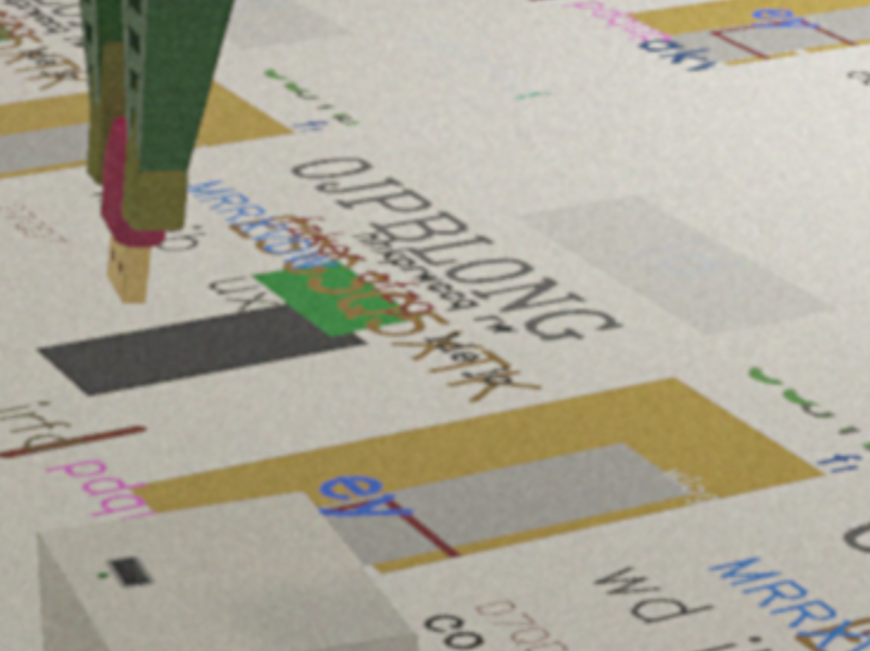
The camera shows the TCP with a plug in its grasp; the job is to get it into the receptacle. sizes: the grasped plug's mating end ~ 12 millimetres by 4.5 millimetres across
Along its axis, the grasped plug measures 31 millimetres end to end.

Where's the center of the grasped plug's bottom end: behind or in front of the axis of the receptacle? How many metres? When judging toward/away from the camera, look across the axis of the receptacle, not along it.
In front, 0.0043 m
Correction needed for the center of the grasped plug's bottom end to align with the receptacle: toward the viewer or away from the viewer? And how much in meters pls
Away, 0.0043 m
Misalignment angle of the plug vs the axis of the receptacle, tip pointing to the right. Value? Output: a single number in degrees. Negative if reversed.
-8
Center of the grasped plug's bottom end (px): [125, 289]
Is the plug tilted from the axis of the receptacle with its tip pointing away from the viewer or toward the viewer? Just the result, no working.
Away
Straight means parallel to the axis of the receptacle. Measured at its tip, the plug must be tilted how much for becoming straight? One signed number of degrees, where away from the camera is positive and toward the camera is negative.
-5°
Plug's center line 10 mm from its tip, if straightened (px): [123, 237]
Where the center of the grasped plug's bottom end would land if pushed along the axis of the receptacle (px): [141, 580]
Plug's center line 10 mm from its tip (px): [131, 239]
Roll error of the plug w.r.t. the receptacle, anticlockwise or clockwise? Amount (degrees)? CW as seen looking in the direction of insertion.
0 degrees
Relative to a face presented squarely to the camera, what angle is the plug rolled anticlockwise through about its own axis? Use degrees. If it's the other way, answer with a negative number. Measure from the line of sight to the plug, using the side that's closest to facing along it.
17
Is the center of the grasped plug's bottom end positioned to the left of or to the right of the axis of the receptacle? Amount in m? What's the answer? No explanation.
Right, 0.0020 m
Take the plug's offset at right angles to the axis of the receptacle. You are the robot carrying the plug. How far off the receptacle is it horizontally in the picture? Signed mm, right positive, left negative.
+2.0 mm
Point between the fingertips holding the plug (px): [134, 201]
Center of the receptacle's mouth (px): [129, 572]
